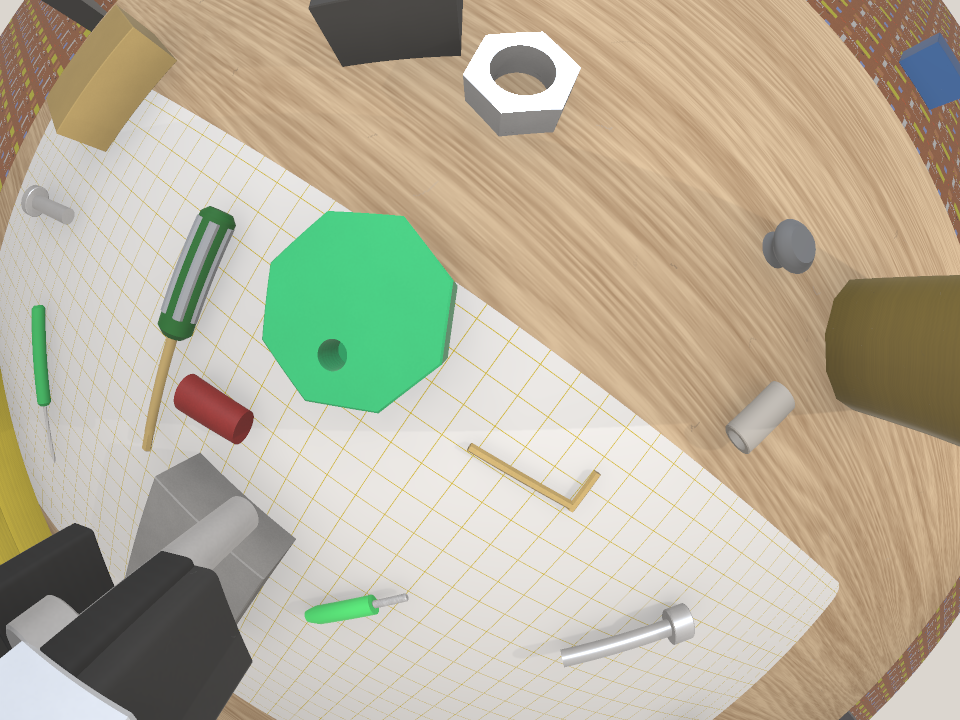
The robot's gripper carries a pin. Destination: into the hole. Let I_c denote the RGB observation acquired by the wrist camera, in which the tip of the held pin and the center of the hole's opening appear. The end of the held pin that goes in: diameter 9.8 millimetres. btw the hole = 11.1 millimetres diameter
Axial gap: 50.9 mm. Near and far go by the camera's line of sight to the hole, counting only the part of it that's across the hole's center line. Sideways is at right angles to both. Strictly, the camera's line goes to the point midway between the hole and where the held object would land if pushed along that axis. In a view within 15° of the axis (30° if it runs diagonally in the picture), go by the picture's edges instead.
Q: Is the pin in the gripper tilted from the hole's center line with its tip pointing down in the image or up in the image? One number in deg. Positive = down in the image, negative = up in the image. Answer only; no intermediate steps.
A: 1

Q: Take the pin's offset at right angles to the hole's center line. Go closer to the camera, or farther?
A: Closer.

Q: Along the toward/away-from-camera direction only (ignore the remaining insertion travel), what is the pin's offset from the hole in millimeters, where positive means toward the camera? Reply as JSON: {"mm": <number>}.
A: {"mm": -24.3}

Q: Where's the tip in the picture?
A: (242, 513)

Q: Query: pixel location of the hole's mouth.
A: (332, 355)

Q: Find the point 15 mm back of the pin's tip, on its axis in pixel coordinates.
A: (210, 540)

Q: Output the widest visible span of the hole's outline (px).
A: 33

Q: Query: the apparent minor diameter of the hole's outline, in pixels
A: 29

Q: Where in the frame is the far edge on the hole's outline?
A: (319, 362)

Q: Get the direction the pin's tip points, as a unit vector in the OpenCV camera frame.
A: [-0.01, -0.12, 0.99]

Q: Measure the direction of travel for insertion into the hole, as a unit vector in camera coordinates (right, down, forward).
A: [-0.01, -0.13, 0.99]

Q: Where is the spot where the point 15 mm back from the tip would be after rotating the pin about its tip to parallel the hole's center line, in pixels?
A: (210, 541)

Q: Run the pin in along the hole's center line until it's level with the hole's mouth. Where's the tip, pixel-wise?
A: (315, 452)

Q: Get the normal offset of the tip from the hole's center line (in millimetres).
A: 36.1
